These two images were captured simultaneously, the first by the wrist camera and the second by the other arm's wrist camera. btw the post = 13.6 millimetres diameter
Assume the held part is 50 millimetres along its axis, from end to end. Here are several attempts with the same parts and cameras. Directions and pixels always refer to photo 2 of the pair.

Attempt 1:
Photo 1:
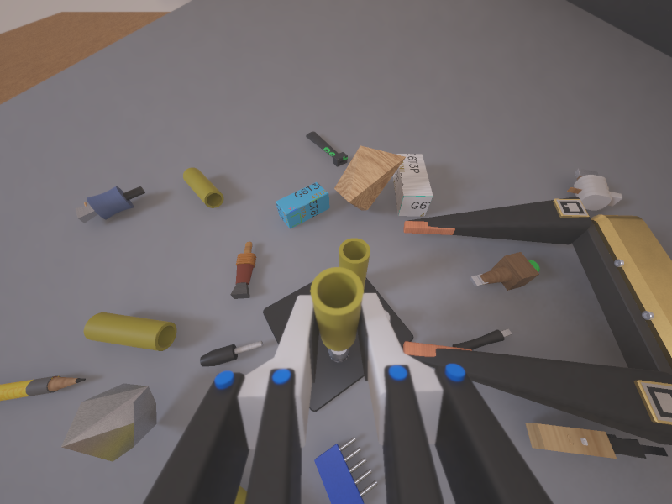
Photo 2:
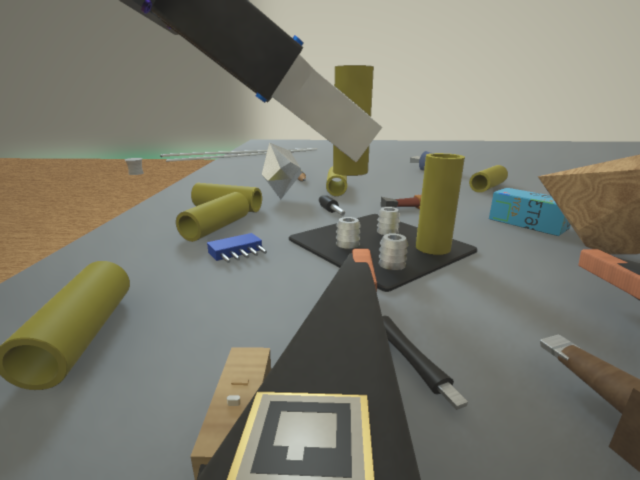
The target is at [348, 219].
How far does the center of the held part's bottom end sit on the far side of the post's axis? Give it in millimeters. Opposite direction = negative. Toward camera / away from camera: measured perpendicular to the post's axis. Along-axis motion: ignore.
0.0

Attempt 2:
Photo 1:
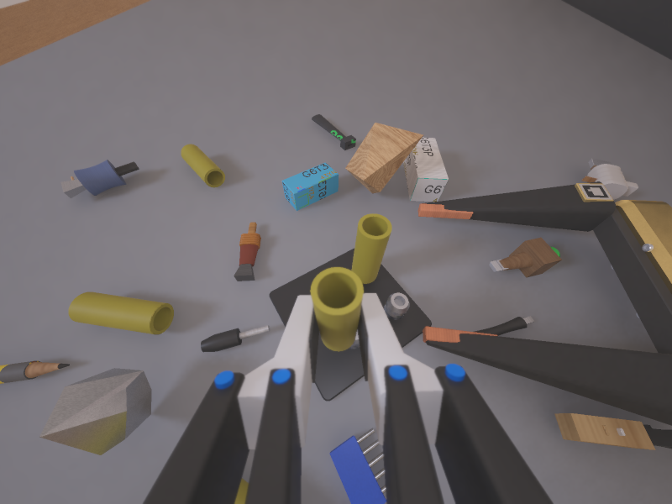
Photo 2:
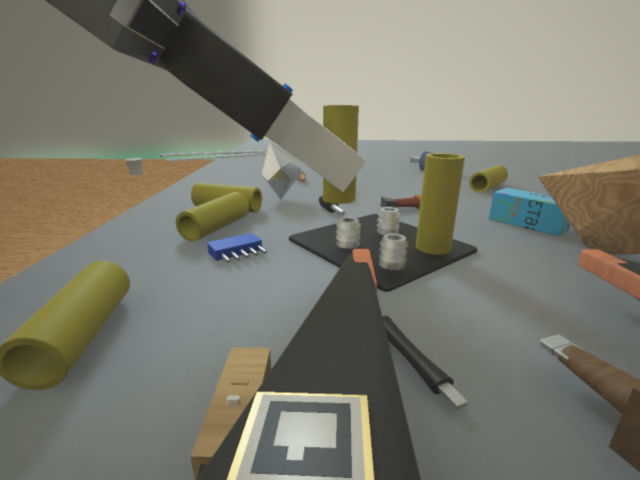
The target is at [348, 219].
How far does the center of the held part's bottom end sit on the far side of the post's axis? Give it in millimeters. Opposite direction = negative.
8.7

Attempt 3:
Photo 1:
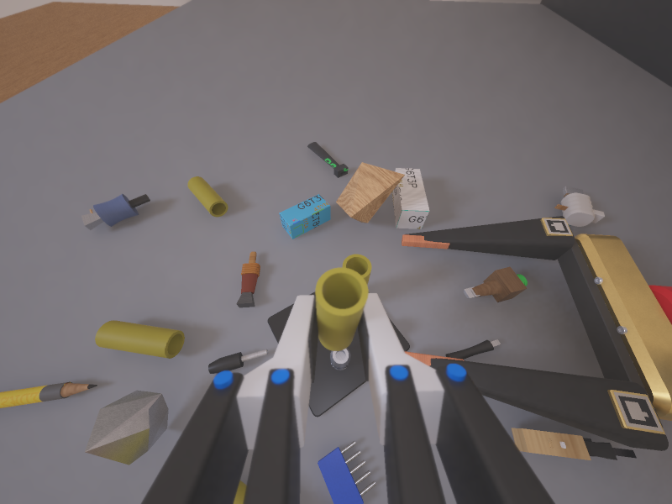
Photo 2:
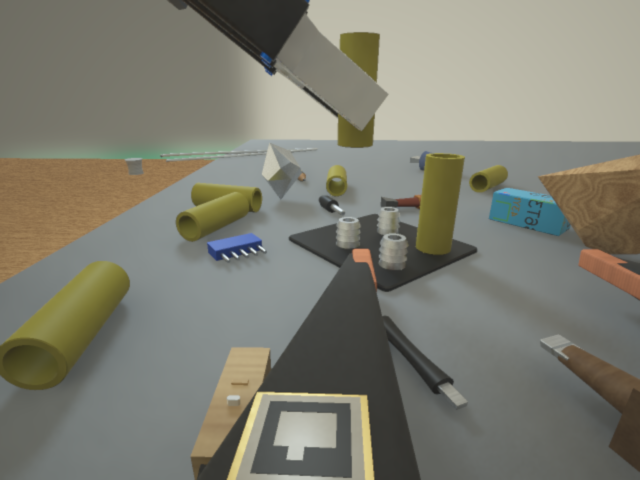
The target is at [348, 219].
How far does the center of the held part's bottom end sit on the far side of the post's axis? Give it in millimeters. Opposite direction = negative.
3.8

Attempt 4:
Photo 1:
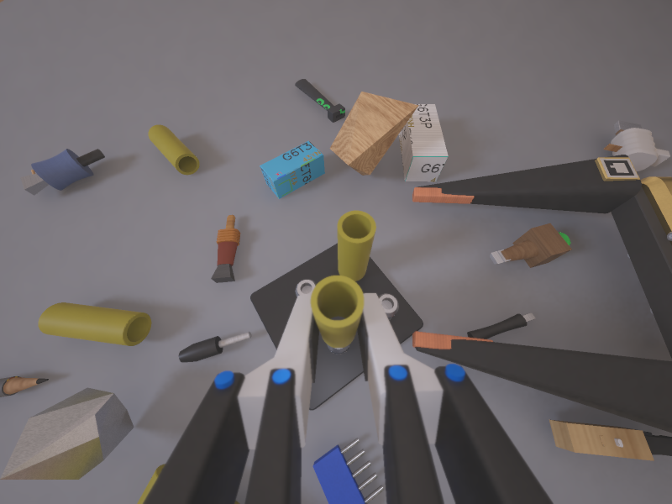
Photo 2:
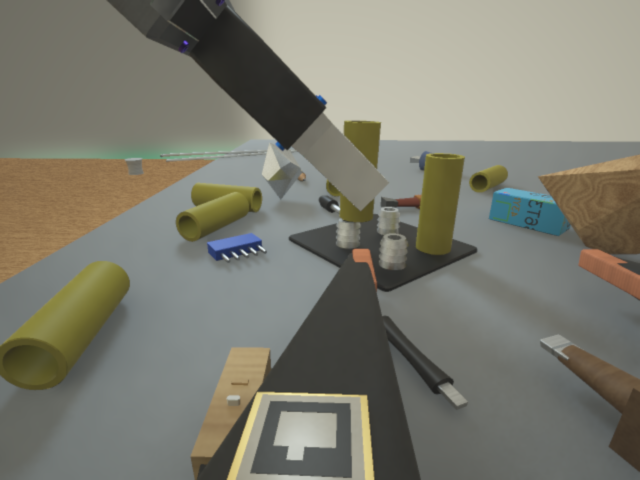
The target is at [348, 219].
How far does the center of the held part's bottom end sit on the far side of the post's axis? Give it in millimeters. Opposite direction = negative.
0.7

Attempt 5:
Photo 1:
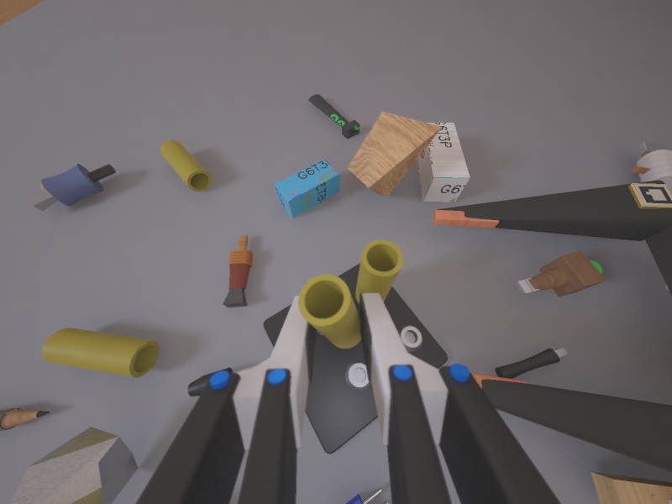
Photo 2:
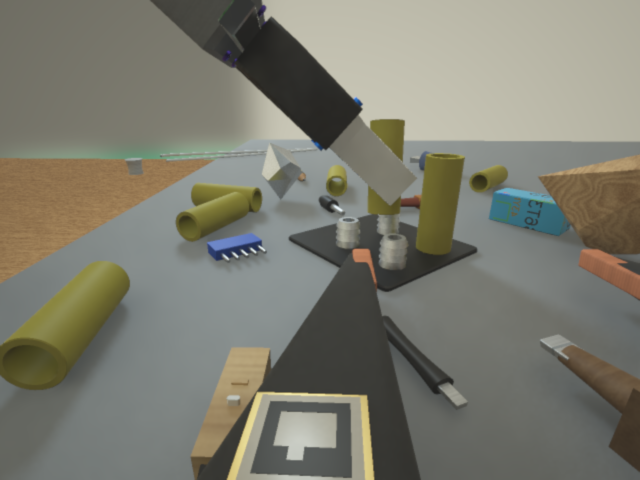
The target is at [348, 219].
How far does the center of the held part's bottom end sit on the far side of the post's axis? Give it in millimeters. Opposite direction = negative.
10.8

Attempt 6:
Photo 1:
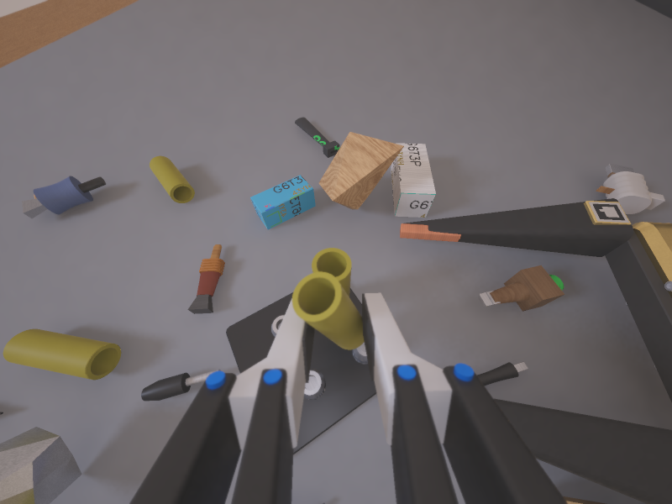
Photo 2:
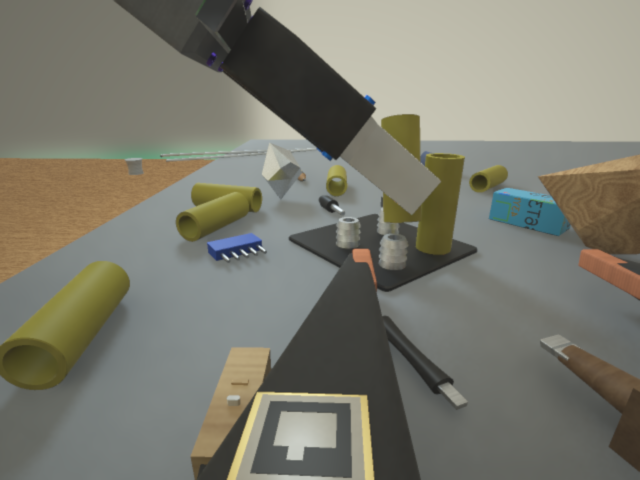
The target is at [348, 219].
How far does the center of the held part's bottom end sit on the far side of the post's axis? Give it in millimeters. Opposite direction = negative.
-12.9
